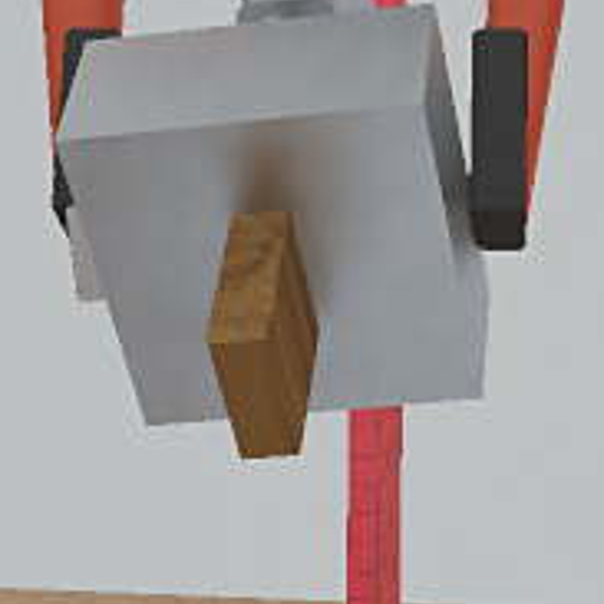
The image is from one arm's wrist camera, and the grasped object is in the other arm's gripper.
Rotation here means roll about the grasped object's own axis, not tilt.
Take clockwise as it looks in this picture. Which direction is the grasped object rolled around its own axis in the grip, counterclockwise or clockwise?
Counterclockwise
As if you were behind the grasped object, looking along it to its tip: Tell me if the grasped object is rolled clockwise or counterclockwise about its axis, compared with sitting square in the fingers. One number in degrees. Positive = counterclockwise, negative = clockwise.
-8
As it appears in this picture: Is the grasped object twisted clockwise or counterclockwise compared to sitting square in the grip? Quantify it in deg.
Counterclockwise, 8°
